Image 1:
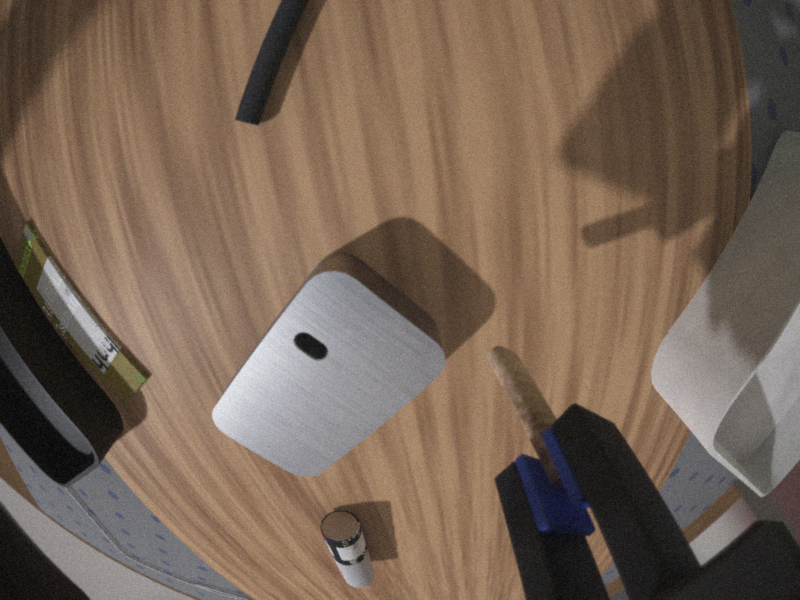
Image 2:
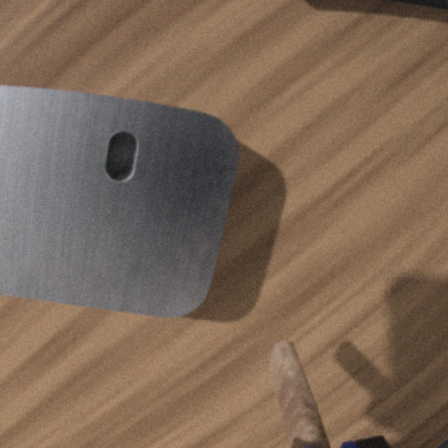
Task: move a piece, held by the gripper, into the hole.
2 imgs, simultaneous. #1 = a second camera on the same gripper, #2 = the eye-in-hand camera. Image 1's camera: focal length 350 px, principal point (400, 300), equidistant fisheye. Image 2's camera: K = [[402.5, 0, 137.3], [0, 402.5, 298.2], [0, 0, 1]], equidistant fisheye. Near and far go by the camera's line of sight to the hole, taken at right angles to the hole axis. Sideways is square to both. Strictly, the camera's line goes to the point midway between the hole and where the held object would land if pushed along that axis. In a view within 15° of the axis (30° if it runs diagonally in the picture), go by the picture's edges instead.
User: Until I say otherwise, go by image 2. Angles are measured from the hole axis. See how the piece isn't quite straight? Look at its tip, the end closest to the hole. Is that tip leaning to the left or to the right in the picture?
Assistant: Right
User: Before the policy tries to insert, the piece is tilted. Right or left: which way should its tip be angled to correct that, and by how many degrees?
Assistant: Left, 9 degrees
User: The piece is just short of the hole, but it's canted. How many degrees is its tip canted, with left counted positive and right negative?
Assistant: -9°
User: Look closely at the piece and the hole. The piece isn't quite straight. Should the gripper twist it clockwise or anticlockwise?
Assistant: clockwise
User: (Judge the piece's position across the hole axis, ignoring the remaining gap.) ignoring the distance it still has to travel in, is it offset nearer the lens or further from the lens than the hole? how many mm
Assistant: further from the lens, 43.9 mm
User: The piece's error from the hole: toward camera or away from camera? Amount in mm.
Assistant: Away from camera, 43.9 mm.
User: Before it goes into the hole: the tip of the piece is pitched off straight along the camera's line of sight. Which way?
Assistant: Toward the lens
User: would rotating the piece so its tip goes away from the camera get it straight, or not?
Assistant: yes
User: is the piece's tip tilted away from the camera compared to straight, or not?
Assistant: no
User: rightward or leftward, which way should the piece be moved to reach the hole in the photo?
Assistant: leftward
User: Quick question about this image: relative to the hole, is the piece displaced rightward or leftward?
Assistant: It's displaced rightward.
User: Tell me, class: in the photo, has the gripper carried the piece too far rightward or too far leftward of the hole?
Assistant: It has carried it too far rightward.
